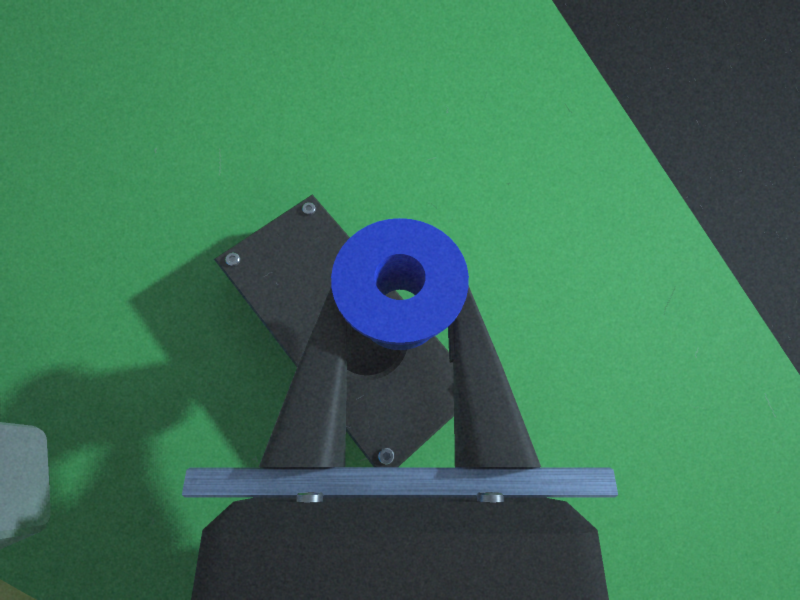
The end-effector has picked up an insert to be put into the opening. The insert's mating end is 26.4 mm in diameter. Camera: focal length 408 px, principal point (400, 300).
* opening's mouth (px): (367, 338)
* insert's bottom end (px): (400, 309)
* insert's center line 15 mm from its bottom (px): (400, 289)
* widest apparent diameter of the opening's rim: 72 px
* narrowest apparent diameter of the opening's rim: 70 px
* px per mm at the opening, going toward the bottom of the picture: 2.7
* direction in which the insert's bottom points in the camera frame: [0.00, 0.39, 0.92]
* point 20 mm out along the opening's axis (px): (366, 325)
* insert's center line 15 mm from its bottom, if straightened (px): (403, 294)
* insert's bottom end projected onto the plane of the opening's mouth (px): (394, 328)

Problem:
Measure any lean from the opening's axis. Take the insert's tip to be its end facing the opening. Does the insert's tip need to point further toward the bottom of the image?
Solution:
No

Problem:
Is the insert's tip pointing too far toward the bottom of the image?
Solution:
Yes

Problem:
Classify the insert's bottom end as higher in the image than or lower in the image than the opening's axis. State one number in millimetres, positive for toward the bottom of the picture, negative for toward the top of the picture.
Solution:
-4

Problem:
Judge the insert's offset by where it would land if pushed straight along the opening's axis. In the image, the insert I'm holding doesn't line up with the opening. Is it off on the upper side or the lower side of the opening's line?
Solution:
upper

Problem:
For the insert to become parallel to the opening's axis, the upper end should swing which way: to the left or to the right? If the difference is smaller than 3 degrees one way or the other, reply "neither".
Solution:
right

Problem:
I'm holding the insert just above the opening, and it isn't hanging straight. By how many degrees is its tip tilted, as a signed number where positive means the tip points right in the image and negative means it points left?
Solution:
4.0°
